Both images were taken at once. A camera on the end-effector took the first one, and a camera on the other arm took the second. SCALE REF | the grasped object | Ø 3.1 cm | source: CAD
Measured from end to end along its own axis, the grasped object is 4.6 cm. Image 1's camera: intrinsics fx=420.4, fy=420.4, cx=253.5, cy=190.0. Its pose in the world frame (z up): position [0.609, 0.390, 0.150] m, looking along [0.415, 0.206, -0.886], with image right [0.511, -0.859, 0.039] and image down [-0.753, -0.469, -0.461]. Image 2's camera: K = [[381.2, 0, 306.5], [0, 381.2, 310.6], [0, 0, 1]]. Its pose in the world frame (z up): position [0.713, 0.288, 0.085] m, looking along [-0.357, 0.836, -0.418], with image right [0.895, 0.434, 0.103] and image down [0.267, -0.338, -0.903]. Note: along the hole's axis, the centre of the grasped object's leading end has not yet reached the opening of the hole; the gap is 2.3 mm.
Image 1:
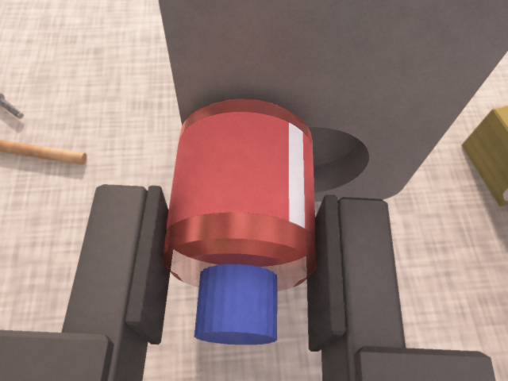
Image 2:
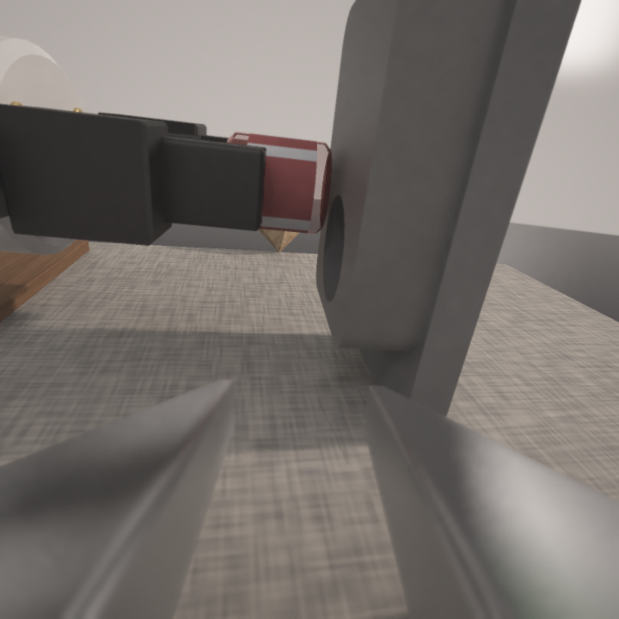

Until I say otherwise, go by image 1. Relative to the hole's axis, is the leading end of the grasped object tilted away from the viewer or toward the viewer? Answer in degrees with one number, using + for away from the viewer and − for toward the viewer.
1

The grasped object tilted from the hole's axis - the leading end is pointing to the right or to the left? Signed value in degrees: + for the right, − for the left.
2

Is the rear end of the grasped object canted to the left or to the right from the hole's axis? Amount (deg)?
2° left

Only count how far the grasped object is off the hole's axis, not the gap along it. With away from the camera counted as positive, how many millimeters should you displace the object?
18 mm

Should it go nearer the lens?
No
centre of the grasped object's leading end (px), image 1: [246, 136]
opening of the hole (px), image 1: [303, 165]
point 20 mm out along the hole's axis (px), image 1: [308, 232]
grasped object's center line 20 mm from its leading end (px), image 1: [242, 212]
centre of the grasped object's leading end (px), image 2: [325, 190]
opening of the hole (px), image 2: [332, 249]
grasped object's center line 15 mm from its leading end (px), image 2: [283, 185]
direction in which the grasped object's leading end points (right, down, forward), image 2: [0.99, 0.08, 0.09]
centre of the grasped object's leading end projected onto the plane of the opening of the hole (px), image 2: [331, 191]
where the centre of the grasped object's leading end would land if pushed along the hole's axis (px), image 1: [246, 128]

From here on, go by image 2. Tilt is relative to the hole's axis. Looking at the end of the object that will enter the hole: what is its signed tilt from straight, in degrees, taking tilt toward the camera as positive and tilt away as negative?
2°

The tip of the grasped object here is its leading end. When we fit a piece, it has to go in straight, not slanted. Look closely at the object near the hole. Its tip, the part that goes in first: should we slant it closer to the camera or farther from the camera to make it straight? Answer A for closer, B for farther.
B

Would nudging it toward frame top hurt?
Yes

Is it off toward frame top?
Yes
